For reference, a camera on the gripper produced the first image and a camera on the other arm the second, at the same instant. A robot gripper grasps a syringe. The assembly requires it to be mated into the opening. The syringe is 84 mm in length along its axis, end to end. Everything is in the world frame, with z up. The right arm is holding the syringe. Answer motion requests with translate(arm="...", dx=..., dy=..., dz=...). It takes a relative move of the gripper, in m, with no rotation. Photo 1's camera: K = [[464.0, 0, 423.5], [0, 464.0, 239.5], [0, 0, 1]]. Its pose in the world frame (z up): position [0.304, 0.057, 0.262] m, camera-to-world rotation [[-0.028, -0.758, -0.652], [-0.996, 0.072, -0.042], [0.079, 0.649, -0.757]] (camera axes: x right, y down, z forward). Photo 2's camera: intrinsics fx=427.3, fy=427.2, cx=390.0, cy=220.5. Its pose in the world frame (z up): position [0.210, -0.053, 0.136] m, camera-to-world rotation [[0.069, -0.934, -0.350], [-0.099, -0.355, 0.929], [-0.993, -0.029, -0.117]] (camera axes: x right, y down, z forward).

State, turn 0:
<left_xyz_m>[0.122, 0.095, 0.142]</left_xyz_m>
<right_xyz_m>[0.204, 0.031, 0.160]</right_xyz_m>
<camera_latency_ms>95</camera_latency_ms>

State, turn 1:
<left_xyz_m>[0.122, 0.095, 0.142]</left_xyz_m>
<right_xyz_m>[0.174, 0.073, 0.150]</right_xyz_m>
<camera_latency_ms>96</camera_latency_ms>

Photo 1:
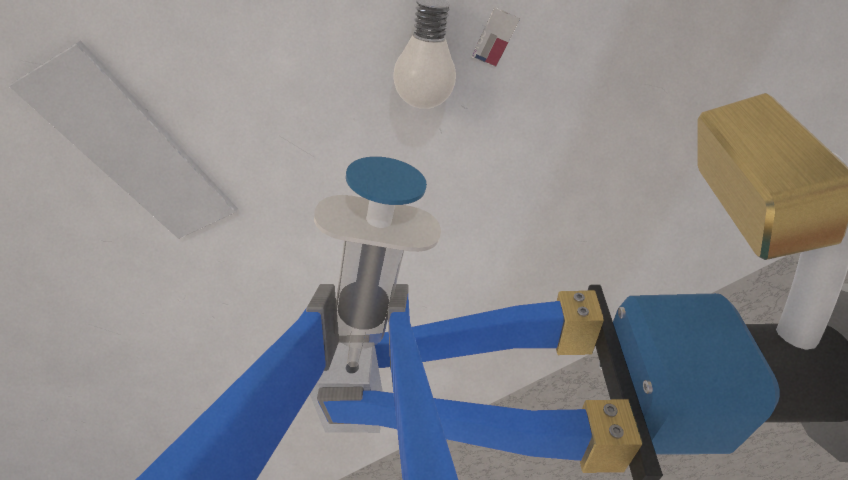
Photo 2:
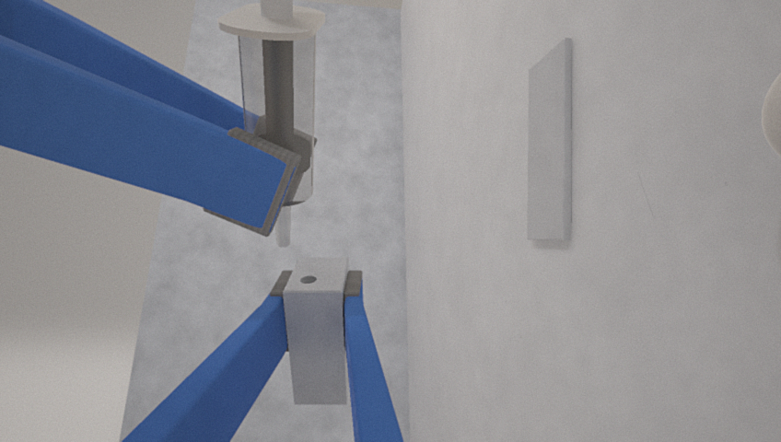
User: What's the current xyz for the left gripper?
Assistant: [0.122, 0.095, 0.142]
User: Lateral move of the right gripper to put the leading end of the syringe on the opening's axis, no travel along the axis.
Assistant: translate(arm="right", dx=0.000, dy=0.002, dz=-0.007)
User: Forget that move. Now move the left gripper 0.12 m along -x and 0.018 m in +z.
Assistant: translate(arm="left", dx=-0.120, dy=0.000, dz=0.018)
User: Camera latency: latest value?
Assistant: 96 ms
